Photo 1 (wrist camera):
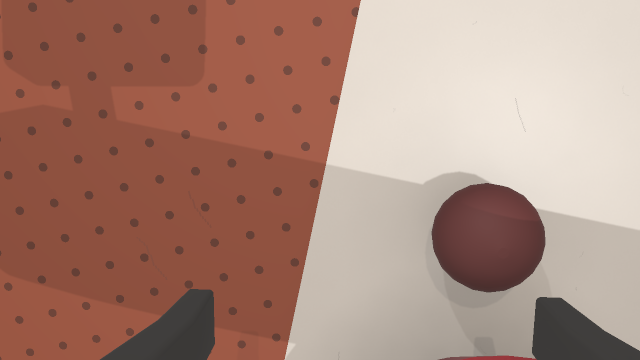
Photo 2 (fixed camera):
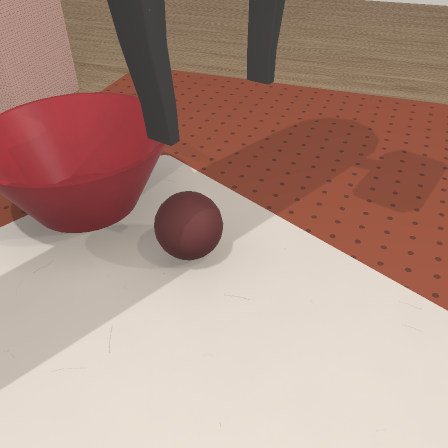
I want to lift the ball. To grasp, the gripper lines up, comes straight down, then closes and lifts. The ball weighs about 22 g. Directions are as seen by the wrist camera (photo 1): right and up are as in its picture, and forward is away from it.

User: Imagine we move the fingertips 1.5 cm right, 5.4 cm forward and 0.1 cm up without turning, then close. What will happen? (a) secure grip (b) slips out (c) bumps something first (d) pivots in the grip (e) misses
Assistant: c
